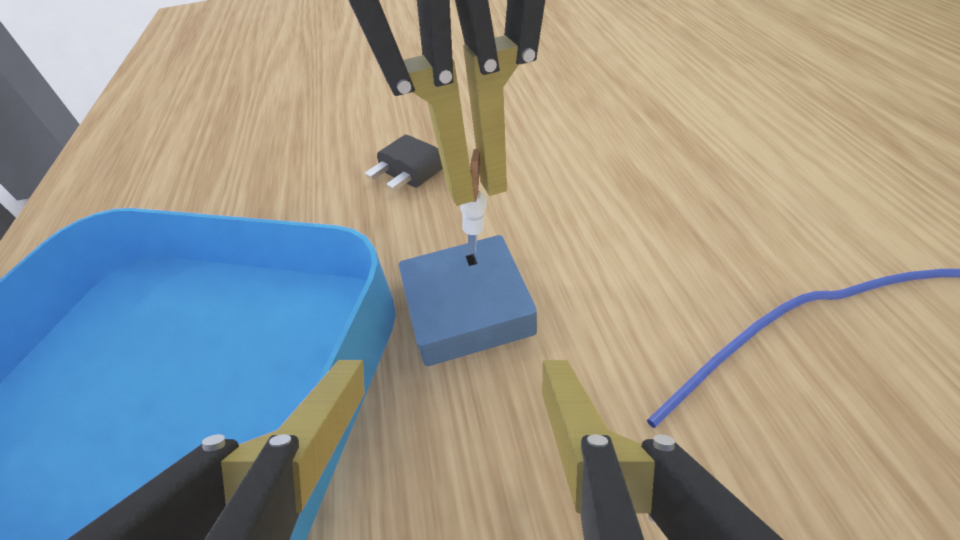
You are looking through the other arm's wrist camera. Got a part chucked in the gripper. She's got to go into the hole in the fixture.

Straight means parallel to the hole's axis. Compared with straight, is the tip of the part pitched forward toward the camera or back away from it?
The tip is pitched back away from the camera.
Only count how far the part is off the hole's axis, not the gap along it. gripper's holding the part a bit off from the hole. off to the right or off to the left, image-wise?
to the right
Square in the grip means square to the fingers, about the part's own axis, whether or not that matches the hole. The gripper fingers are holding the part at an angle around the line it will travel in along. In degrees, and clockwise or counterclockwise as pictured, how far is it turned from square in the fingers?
27 degrees, clockwise
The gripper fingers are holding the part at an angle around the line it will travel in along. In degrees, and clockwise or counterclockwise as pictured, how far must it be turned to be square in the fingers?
27 degrees, counterclockwise
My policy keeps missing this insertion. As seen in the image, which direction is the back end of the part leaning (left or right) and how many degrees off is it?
Right, 7 degrees
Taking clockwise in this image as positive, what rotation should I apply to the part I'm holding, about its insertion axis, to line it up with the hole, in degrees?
-24°
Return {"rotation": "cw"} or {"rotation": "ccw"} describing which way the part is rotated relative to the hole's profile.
{"rotation": "cw"}
